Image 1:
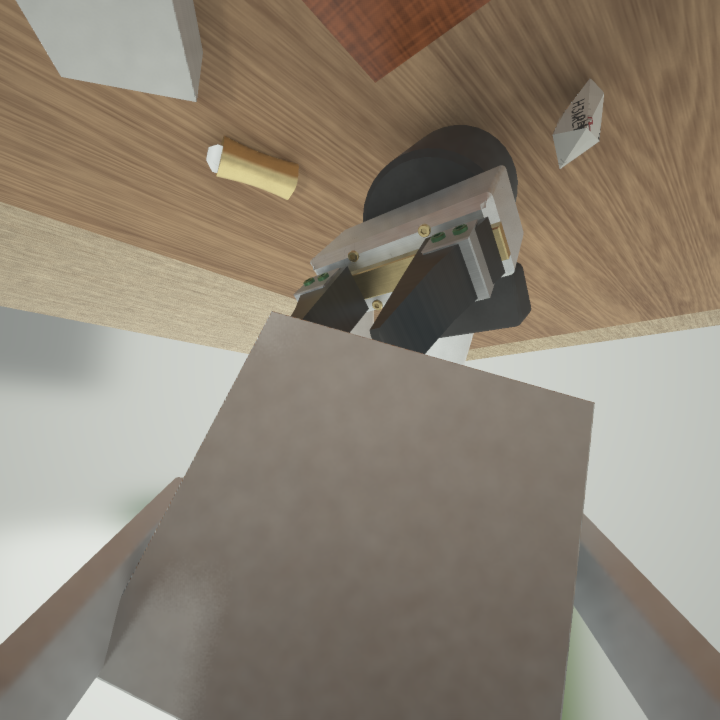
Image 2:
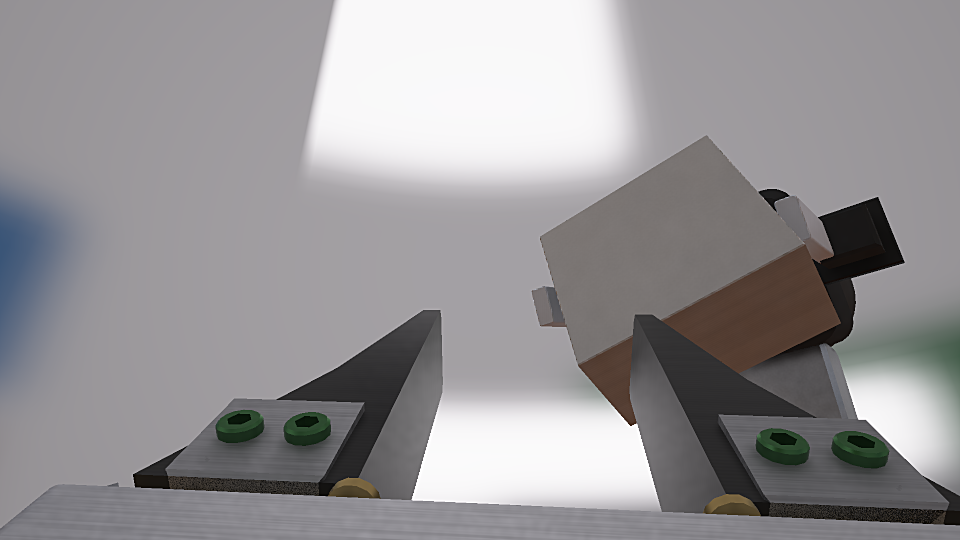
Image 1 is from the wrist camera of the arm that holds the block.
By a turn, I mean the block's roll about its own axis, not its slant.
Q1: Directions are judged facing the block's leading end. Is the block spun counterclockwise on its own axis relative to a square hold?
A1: Yes

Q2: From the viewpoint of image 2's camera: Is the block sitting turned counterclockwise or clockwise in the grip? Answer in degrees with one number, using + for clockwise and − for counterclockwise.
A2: -18
